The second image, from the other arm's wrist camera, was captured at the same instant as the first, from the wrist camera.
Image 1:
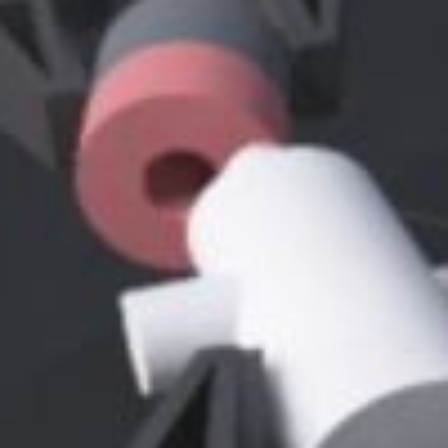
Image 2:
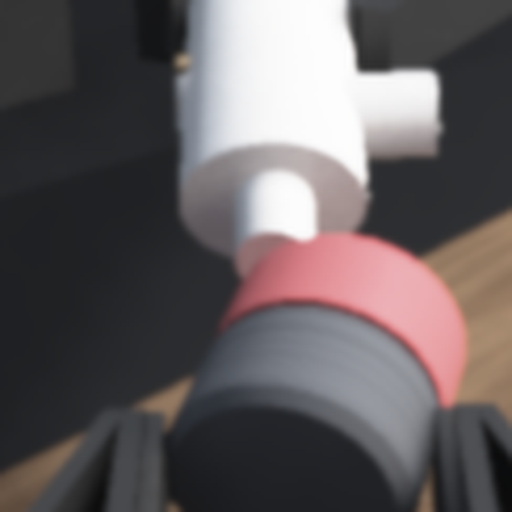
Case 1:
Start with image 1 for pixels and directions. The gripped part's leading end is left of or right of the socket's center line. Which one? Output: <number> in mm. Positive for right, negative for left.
8.0
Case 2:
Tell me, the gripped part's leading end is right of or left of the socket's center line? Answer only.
Right
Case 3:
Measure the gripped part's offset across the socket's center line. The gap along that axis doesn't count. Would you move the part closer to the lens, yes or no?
No
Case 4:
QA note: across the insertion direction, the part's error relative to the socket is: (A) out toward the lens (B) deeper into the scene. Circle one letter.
A
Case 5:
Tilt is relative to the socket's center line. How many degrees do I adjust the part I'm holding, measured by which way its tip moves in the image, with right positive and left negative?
15°
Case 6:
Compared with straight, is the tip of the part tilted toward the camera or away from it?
The tip is tilted 7° away from the camera.
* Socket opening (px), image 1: (182, 184)
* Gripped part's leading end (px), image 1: (260, 178)
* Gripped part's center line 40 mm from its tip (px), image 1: (381, 395)
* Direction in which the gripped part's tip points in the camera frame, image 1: [-0.32, -0.43, 0.84]
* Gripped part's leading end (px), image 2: (274, 260)
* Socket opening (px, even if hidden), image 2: (348, 333)
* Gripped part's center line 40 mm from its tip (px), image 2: (269, 46)
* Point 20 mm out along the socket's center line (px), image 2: (392, 223)
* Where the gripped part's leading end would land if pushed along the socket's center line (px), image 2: (260, 289)
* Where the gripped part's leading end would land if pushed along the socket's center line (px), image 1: (261, 150)
